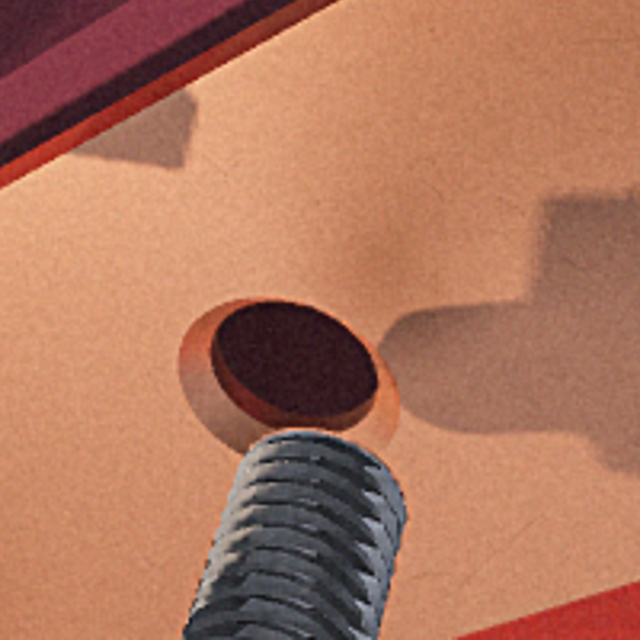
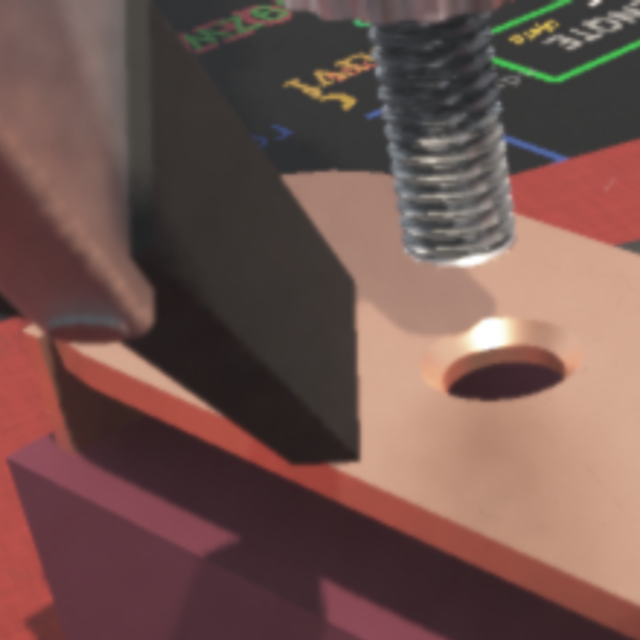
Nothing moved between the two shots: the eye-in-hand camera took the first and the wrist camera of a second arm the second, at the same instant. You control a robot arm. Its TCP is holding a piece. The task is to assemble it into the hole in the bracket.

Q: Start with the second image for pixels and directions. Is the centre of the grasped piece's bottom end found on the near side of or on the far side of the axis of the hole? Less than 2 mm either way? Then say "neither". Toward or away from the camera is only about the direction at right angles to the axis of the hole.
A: far side
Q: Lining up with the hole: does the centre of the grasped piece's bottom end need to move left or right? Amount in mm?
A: right, 2.6 mm
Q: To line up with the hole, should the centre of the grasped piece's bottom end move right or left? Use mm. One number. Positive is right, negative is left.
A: +2.6
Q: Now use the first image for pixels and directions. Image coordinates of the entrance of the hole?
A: [287, 388]
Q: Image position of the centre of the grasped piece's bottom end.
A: [323, 489]
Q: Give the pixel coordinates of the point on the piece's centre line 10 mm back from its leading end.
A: [289, 605]
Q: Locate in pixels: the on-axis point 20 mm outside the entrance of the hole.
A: [216, 600]
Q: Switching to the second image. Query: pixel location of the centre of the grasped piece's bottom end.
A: [461, 244]
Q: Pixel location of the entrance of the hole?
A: [502, 358]
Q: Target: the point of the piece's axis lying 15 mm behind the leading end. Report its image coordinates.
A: [440, 104]
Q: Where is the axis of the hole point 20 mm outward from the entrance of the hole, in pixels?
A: [477, 179]
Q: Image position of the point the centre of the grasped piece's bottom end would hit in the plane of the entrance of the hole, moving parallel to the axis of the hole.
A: [474, 338]
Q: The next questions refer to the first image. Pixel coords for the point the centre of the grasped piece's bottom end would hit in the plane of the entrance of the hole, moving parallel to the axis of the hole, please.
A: [355, 378]
